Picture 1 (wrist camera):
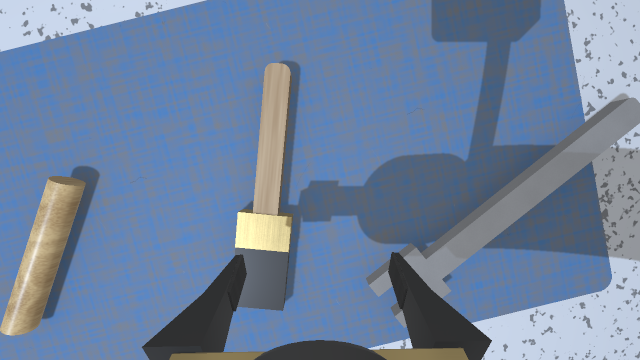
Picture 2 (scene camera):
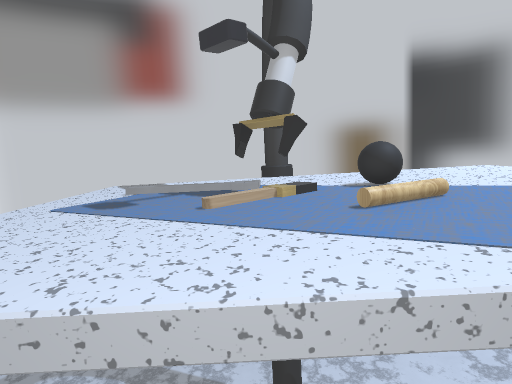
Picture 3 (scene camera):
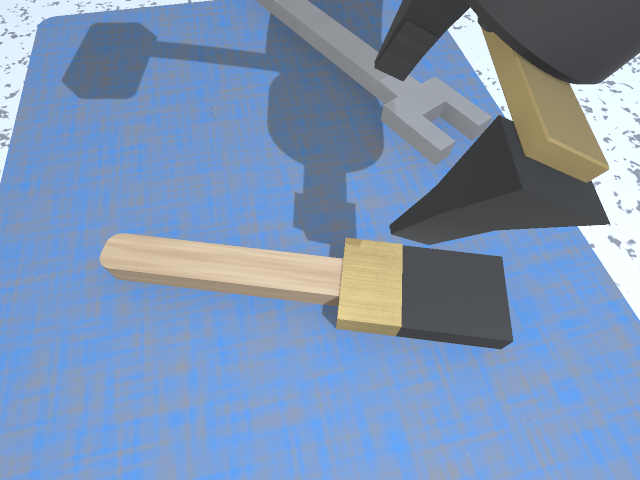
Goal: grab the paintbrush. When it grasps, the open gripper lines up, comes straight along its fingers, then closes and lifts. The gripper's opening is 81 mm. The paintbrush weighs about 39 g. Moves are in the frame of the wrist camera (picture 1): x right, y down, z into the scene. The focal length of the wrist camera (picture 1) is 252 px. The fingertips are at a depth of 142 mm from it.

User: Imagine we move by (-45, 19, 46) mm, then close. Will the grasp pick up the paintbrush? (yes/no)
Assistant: yes
